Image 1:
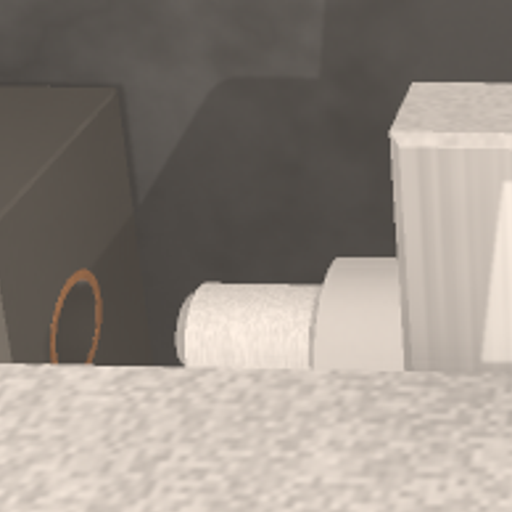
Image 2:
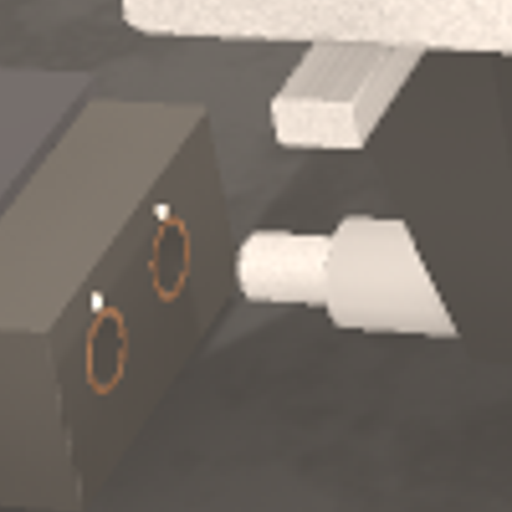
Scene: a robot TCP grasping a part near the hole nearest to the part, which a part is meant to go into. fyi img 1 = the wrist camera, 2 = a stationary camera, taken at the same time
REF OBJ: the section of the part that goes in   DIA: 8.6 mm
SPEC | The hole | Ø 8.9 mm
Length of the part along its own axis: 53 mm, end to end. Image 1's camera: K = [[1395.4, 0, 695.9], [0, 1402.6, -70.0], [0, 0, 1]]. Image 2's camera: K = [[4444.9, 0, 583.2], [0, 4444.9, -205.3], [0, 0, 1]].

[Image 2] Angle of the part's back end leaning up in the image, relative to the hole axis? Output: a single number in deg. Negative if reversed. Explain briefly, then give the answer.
Tip at (245,264)
20 mm back along its center line: (391,275)
If it were straight, that would be at (391,275)
The difference has a component of 0.0 px up in the image
At about 7.99 px/mm, that's 0.0 / 7.99 = 0.0 mm
Its back end leans asin(0.0 / 20) = 0° that way
Answer: 0
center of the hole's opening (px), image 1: (76,327)
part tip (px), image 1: (187,329)
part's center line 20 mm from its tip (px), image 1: (397,333)
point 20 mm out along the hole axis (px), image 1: (286,331)
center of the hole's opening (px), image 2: (170,258)
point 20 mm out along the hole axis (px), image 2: (313,269)
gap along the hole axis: 10.6 mm
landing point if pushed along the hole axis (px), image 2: (170,259)
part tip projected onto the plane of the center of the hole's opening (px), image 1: (77,326)
